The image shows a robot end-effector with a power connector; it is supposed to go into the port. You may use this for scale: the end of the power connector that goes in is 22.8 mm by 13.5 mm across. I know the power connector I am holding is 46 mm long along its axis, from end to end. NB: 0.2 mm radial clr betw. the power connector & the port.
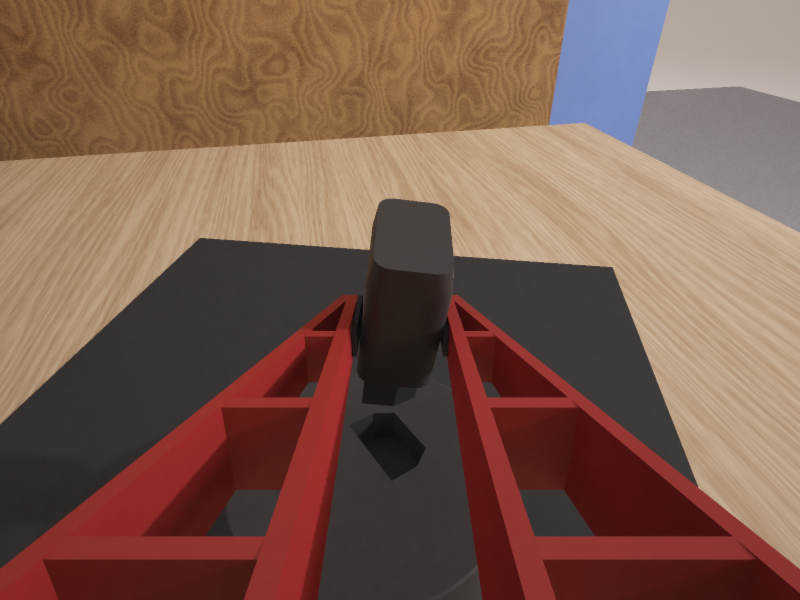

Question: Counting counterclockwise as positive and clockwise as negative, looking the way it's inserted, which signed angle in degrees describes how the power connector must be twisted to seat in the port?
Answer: 35°

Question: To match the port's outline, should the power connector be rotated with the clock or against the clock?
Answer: against

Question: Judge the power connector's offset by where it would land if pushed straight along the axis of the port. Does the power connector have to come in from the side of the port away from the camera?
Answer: Yes

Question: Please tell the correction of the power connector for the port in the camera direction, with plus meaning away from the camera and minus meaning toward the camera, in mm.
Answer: -5 mm

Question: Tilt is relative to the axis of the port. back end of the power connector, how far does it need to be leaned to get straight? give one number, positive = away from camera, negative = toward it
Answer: +9°

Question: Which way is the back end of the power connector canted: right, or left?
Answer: It's canted right.
